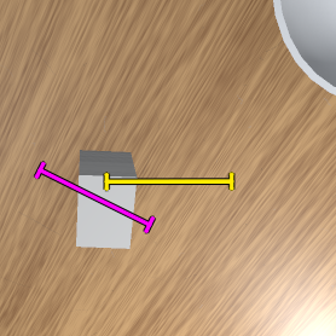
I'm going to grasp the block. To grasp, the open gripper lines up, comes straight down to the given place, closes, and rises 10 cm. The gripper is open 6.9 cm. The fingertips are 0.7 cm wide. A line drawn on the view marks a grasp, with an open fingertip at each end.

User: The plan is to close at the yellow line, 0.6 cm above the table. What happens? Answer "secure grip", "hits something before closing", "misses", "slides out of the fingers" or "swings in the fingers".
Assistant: hits something before closing
